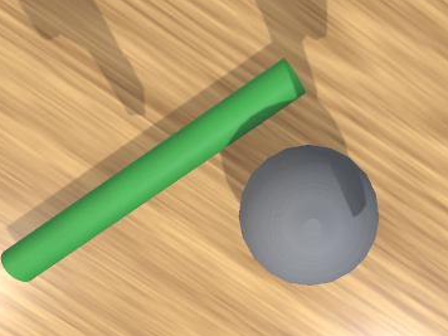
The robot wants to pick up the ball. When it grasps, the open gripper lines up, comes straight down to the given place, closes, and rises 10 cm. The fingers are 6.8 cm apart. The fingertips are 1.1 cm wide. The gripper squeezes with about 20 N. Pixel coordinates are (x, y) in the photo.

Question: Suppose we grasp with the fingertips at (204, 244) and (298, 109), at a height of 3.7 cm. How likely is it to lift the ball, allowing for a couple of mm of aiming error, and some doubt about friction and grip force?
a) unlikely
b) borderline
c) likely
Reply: a
